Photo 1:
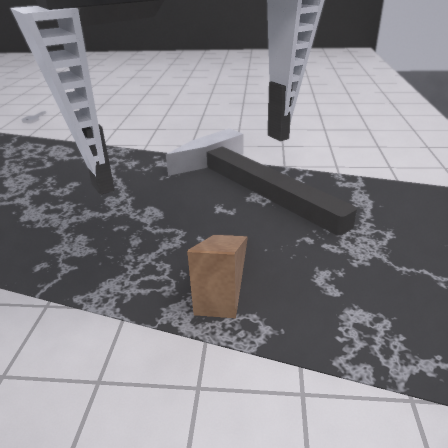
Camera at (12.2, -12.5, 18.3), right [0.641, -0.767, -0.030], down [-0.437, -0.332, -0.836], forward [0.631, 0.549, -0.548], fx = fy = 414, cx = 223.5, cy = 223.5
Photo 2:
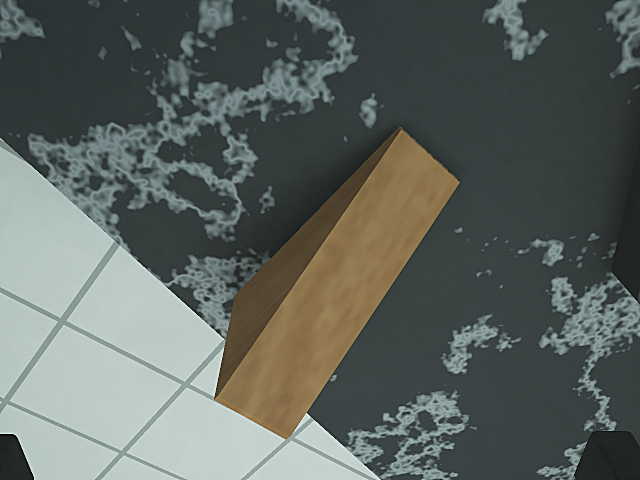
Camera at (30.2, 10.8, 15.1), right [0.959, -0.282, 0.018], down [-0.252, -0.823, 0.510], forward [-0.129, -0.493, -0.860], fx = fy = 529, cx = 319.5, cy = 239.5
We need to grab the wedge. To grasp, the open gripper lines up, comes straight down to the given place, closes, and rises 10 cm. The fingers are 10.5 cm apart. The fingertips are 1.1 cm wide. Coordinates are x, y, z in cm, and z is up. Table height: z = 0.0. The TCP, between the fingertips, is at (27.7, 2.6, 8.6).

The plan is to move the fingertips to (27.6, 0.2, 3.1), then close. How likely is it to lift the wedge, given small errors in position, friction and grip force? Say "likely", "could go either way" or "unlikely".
could go either way
